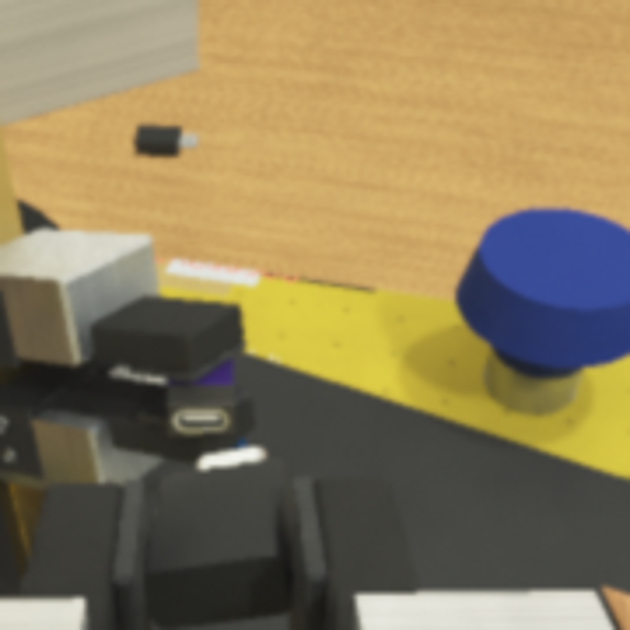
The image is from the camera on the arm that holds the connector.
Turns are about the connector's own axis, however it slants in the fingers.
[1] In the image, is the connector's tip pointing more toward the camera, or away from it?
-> away
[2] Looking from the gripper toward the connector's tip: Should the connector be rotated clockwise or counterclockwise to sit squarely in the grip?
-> clockwise
